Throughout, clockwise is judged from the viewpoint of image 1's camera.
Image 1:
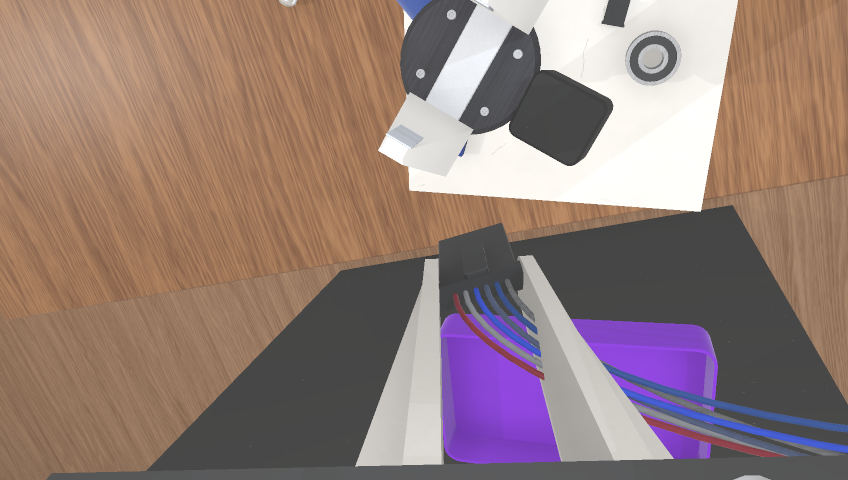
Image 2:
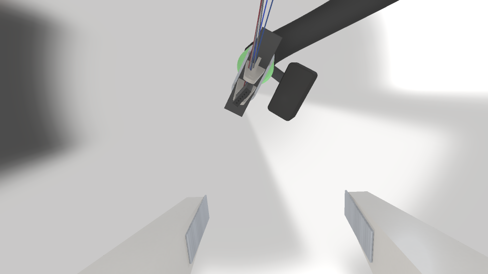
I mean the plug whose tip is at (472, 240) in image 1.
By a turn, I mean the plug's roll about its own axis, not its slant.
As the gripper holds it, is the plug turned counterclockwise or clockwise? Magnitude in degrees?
counterclockwise, 15.4°
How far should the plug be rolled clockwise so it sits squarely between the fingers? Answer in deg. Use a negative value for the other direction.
15.4
